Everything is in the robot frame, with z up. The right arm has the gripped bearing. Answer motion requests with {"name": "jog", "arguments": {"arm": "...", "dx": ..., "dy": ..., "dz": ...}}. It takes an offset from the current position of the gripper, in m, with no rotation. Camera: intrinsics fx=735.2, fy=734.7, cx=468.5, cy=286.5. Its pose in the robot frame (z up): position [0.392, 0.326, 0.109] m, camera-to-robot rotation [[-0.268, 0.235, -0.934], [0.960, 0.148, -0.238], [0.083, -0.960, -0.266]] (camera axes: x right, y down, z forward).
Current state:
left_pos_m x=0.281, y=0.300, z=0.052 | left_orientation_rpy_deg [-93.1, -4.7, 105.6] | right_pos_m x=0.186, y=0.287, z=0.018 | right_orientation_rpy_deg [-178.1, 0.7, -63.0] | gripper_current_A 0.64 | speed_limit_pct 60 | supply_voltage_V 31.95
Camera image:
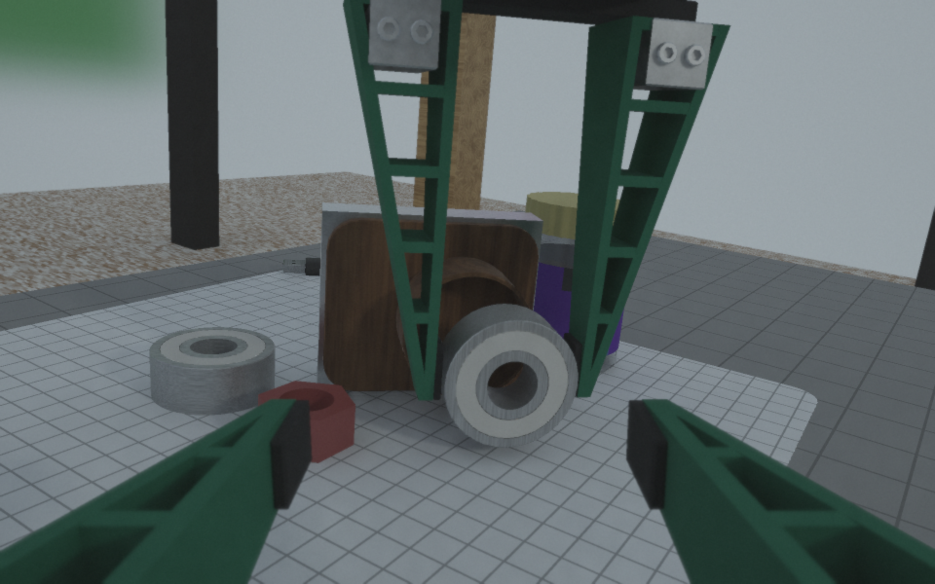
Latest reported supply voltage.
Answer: 31.95 V

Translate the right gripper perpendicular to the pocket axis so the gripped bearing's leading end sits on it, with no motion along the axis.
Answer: {"name": "jog", "arguments": {"arm": "right", "dx": 0.003, "dy": -0.007, "dz": 0.005}}
